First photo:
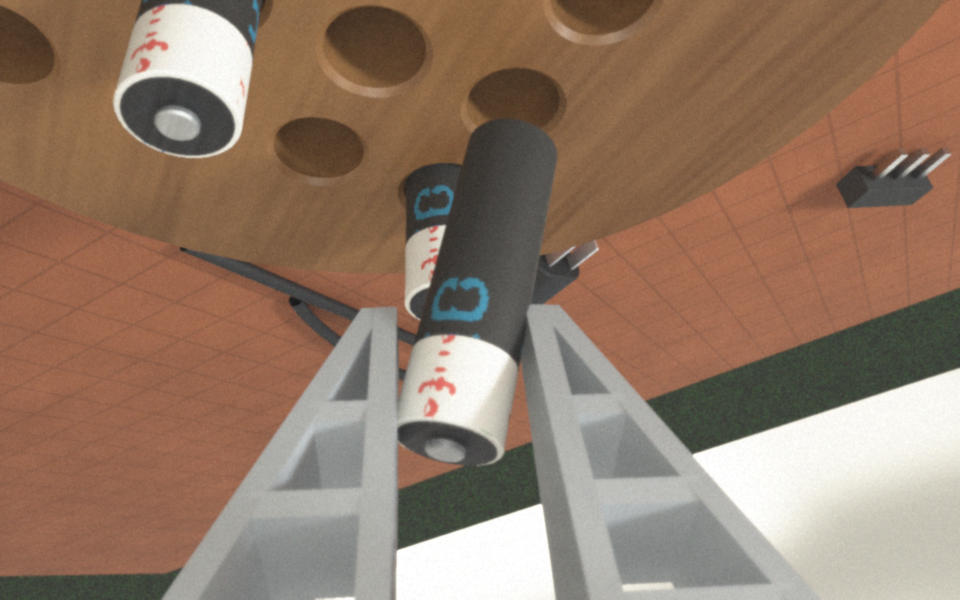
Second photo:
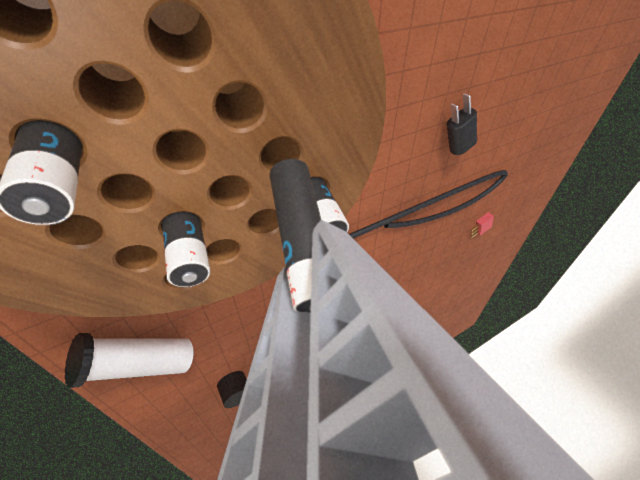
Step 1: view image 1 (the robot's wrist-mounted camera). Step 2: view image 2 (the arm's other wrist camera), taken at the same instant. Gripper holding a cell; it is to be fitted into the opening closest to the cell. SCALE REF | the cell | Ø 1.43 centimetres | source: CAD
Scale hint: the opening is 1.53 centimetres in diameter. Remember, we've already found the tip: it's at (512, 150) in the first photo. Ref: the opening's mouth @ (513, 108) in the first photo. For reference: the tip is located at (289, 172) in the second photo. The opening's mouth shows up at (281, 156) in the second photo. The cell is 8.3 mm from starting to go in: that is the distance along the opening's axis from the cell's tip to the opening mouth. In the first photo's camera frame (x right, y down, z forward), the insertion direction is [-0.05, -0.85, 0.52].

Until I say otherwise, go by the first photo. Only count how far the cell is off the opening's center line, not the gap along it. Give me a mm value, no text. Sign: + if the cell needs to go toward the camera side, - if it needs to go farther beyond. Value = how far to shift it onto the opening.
1
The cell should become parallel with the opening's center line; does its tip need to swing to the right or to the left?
left
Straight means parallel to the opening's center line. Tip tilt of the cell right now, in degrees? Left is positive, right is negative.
-13°
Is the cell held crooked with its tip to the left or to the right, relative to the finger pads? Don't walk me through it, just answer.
right
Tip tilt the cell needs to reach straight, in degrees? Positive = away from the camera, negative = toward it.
-2°
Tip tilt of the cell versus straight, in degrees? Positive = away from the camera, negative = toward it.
+2°
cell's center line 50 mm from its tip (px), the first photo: (446, 445)
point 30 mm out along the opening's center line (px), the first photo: (527, 261)
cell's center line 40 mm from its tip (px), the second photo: (311, 273)
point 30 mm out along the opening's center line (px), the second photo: (308, 211)
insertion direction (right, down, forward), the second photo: [-0.35, -0.73, 0.59]
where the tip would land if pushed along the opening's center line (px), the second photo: (282, 158)
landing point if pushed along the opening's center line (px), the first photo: (509, 112)
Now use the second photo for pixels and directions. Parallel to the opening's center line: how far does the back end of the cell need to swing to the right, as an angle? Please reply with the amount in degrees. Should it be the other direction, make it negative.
11
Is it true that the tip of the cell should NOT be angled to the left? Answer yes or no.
no
